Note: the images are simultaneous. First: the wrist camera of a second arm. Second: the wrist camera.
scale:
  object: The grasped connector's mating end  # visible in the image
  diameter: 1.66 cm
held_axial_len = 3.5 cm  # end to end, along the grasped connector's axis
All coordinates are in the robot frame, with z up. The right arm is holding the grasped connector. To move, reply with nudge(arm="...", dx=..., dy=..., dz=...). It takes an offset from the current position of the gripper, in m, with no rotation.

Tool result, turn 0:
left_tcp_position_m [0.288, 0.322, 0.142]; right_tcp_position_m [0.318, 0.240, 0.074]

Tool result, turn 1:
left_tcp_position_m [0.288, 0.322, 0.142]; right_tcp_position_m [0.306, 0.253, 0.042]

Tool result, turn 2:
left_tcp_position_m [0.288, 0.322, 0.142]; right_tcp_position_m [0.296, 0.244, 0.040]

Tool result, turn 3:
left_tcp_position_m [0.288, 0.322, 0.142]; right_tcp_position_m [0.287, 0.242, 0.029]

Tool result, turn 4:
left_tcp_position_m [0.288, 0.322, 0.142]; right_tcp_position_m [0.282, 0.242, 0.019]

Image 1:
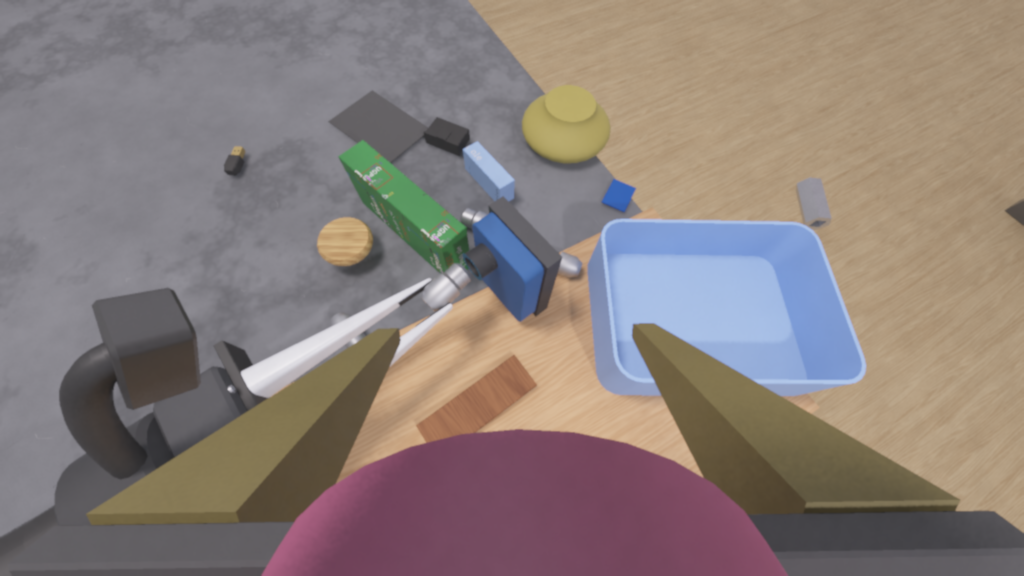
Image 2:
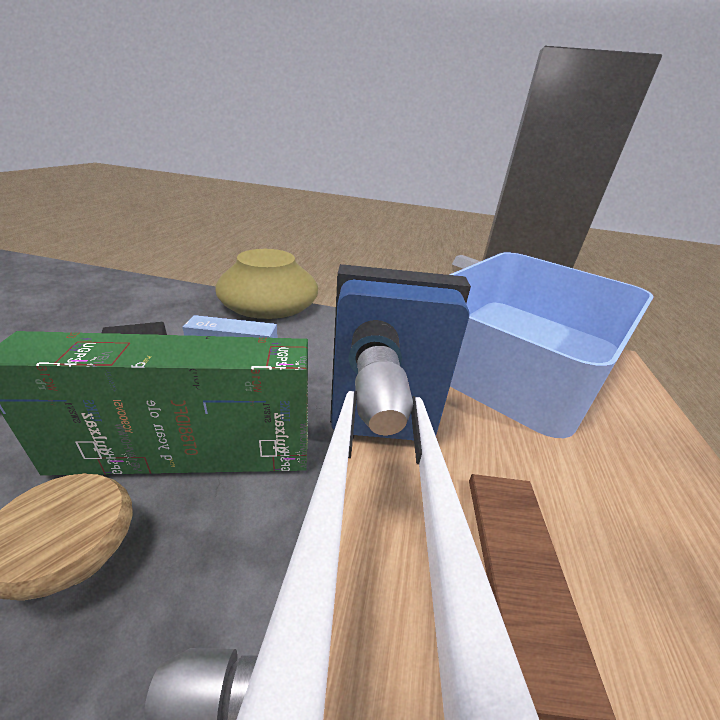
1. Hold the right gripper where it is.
nudge(arm="right", dx=0.000, dy=0.000, dz=0.000)
